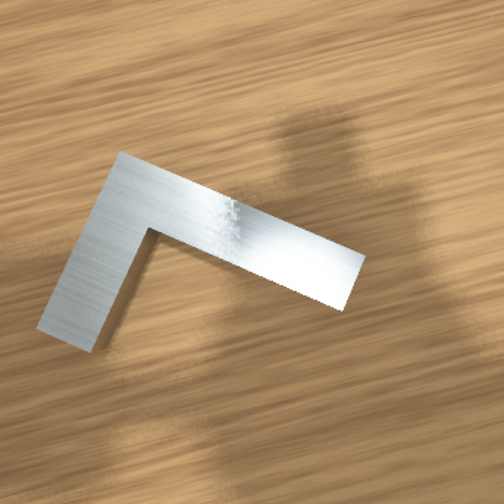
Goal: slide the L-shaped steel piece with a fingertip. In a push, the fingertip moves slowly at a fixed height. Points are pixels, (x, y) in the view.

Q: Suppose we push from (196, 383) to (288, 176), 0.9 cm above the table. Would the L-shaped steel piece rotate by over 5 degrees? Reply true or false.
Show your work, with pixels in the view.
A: In the view, it goes mostly up.
The center of mass is at (188, 247).
The push's line passes right of the center of mass.
Pushing up, right of the center of mass, turns it counterclockwise.
Answer: true
